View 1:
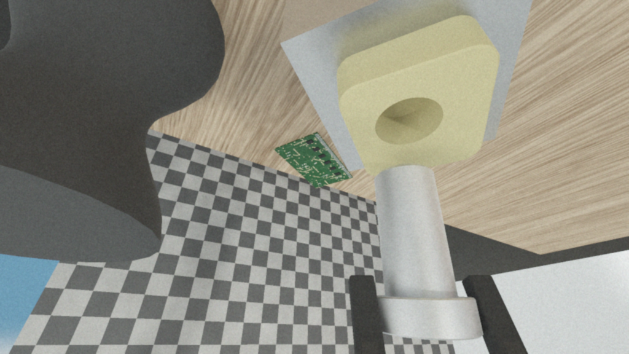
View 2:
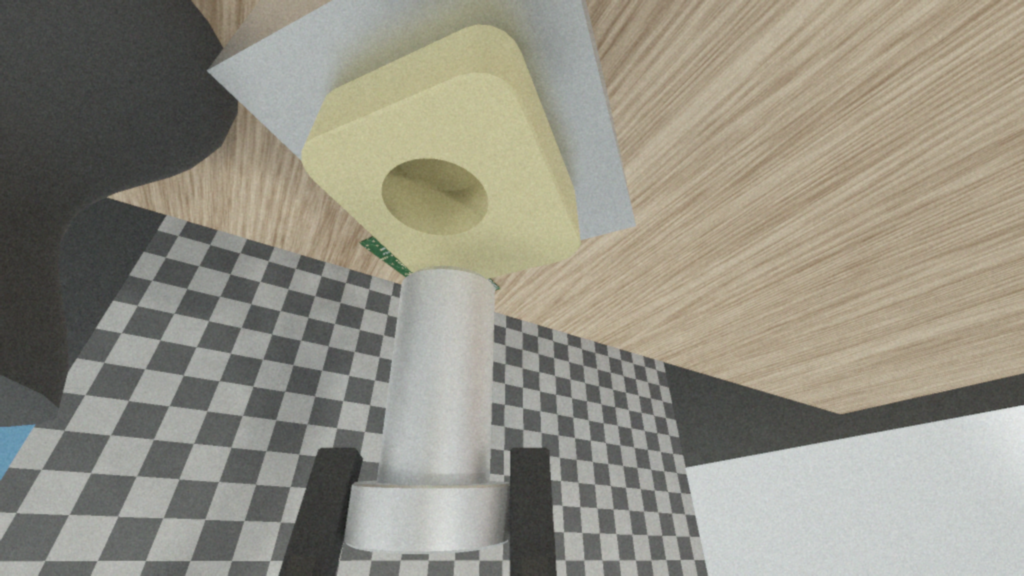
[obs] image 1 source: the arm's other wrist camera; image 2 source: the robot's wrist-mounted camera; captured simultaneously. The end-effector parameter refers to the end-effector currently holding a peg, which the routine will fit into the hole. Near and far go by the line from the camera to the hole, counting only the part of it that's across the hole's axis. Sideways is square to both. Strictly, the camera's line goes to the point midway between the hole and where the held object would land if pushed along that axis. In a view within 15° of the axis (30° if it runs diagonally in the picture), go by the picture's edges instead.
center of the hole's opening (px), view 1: (408, 123)
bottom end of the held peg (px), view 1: (402, 173)
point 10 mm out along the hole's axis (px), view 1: (413, 141)
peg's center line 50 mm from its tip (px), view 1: (419, 290)
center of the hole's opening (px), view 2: (435, 200)
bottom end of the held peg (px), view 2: (449, 282)
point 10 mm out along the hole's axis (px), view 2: (431, 230)
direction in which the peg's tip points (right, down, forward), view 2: [0.01, -0.92, 0.40]
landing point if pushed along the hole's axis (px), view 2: (452, 252)
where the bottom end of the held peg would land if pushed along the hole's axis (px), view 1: (398, 154)

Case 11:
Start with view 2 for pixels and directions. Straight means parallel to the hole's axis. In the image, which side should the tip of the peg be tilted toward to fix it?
Right

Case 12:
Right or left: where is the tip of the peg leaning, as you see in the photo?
left

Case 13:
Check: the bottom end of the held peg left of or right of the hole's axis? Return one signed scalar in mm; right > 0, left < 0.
6.4

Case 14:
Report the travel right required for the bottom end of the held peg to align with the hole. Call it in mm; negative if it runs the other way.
-6.4

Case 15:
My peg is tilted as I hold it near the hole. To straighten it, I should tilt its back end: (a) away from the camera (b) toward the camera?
b

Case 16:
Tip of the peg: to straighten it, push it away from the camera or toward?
Away

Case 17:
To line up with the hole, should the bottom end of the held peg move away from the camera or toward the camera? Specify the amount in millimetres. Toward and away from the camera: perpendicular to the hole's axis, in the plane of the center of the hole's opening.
toward, 20.6 mm

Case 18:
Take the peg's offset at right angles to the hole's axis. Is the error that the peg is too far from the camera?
Yes
